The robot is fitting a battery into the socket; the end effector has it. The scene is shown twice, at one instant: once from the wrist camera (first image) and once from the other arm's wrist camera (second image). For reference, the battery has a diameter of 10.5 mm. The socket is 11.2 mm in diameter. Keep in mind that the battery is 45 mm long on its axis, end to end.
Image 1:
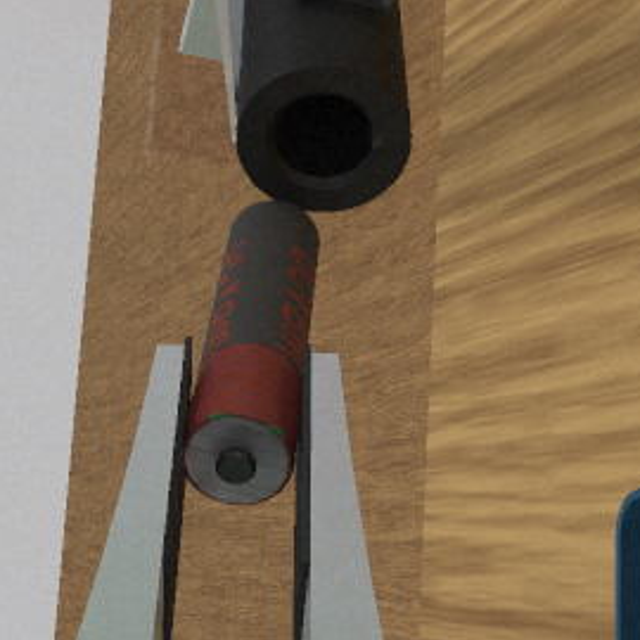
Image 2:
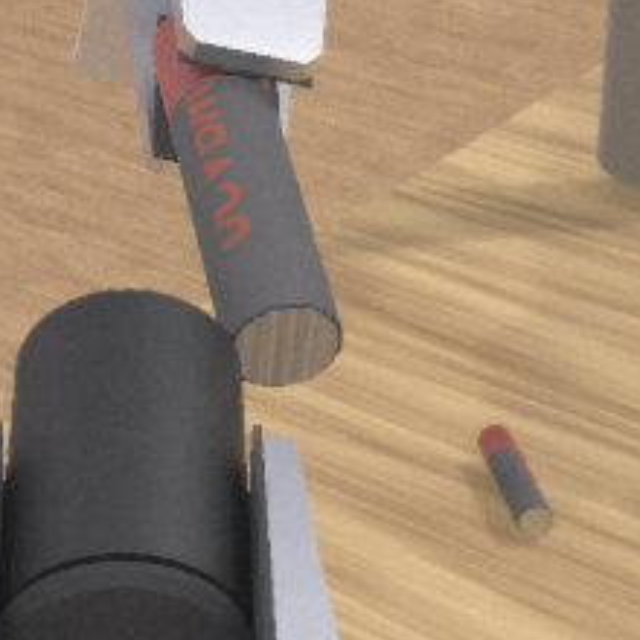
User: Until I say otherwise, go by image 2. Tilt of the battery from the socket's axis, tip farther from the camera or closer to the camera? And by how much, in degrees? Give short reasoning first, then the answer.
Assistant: Tip at [285, 348]
30 mm back along its center line: [225, 129]
If it were straight, that would be at [270, 153]
The difference has a component of 28.7 px closer to the camera
At about 8.48 px/mm, that's 28.7 / 8.48 = 3.4 mm
Its back end leans asin(3.4 / 30) = 7° that way, so its tip points farther from the camera
Answer: 7° farther

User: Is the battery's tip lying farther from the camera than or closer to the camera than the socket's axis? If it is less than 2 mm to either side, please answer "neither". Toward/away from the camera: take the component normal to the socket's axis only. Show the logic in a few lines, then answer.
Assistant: Image 2: tip at [285, 348], socket at [128, 378]
Image 1: tip at [274, 239], socket at [323, 141]
Let g be the gap along the axis, d the offset away from image 2's camera, and s the offset to the right in image 2
s ≈ 13.6 mm
In image 2 it looks 2.8 mm out along the axis: 0.65 g - 0.76 d + 0.05 s = 2.8
In image 1 it looks -5.9 mm across the axis (right is positive): 0.94 d - 0.33 s = -5.9
Solving: g = 1.5 mm, d = -1.5 mm
Answer: neither

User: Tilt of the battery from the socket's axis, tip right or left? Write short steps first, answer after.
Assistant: Tip at [285, 348]
30 mm back along its center line: [225, 129]
If it were straight, that would be at [270, 153]
The difference has a component of 44.8 px left
At about 10.19 px/mm, that's 44.8 / 10.19 = 4.4 mm
Its back end leans asin(4.4 / 30) = 8° that way, so its tip points right
Answer: Right
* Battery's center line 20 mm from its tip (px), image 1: [259, 327]
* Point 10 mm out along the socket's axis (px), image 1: [324, 194]
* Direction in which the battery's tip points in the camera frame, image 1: [0.07, -0.46, 0.89]
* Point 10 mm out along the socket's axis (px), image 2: [130, 305]
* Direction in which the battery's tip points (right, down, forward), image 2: [0.17, 0.68, -0.71]
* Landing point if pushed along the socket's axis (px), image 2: [286, 360]
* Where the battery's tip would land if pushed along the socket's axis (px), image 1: [274, 231]
